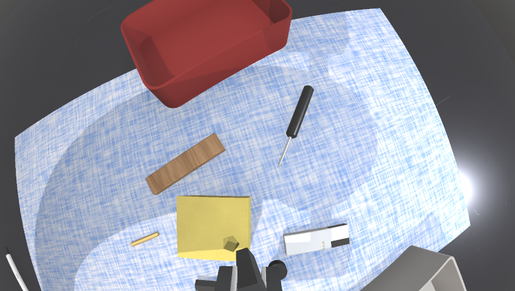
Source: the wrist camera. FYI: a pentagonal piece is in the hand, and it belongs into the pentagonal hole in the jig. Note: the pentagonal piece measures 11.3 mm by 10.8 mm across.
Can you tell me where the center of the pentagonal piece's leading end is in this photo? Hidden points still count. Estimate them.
(244, 256)
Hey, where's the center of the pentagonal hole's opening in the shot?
(230, 243)
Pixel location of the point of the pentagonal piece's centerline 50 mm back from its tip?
(251, 288)
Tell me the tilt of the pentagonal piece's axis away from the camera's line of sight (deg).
16 degrees
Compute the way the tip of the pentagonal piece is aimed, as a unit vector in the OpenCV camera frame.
[-0.11, 0.20, 0.97]
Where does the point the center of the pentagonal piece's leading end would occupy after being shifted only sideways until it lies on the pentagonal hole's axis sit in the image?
(226, 251)
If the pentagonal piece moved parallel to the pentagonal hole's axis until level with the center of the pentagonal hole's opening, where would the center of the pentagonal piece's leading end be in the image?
(245, 247)
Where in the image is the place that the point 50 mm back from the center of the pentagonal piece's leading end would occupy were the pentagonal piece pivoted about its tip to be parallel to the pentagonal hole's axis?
(237, 289)
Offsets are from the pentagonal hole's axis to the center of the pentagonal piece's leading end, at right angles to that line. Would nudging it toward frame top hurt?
No
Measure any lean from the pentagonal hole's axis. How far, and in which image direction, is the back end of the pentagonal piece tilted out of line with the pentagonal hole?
6° to the right
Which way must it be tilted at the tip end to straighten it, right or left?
right
